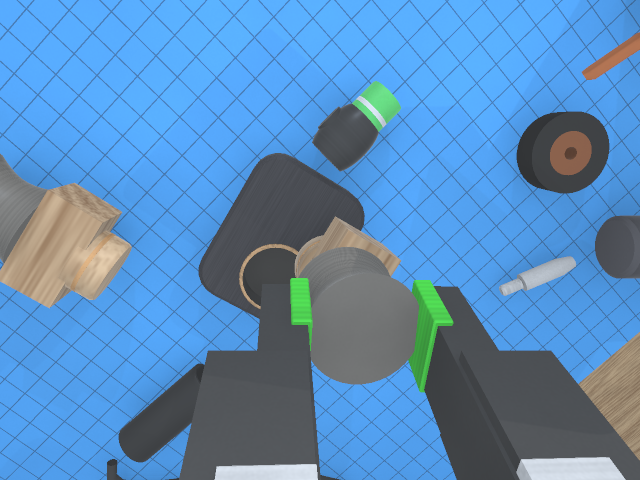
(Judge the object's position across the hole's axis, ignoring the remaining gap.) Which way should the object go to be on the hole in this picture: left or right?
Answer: left

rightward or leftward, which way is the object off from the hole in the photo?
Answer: rightward

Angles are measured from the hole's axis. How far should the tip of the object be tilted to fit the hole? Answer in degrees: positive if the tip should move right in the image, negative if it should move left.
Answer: +5°

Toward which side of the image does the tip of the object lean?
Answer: Left

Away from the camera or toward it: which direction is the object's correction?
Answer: Away from the camera.

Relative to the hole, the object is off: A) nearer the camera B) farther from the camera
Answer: A

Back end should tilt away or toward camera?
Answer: toward

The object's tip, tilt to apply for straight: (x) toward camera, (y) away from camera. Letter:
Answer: y

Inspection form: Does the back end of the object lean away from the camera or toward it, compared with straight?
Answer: The back end leans 2° away from the camera.
